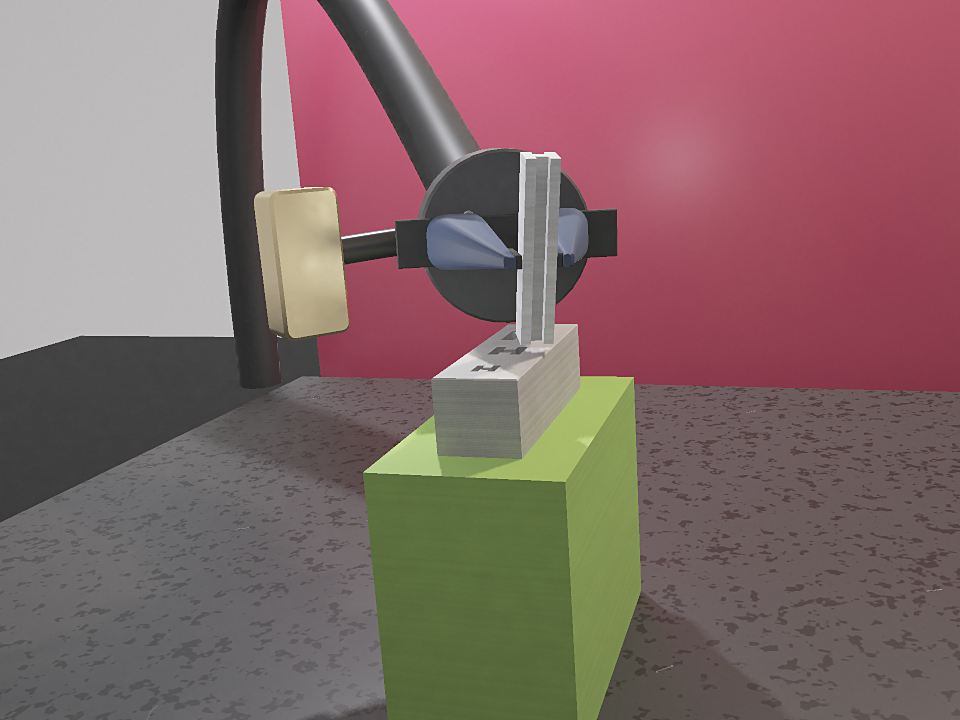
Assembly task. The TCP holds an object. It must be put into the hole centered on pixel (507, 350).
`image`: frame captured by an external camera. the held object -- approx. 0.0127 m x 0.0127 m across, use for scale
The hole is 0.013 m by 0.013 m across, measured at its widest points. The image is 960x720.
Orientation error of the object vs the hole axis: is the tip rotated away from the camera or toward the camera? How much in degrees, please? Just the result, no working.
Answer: away, 9°
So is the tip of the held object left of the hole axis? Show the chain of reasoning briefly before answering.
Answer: Tip at x=534, y=338, hole at x=507, y=350
Gap along the axis ≈ 4.9 mm
Pushed straight in, it lands at x=535, y=350
Its miss has a component of 27.3 px right
Scale that way ≈ 2.57 px/mm
Offset = 27.3 / 2.57 = 10.6 mm
Final answer: no
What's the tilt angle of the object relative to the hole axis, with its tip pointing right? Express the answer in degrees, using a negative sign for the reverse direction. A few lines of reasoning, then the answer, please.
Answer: Tip at x=534, y=338
50 mm back along its center line: x=538, y=211
If it were straight, that would be at x=526, y=208
The difference has a component of 11.0 px right
At about 2.69 px/mm, that's 11.0 / 2.69 = 4.1 mm
Its top leans asin(4.1 / 50) = 5° that way, so its tip points left
Final answer: -5
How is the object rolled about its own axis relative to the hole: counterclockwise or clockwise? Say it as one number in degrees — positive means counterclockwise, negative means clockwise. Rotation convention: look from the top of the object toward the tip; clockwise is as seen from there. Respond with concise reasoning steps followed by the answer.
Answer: Across its tip, its midline runs from x=518, y=338 to x=550, y=337
Matched to the hole, that would run from x=518, y=336 to x=550, y=340
So it's rolled about 24° counterclockwise
Final answer: 24
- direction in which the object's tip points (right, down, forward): [-0.01, 0.93, 0.38]
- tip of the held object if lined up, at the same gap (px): x=507, y=338
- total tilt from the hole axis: 10°
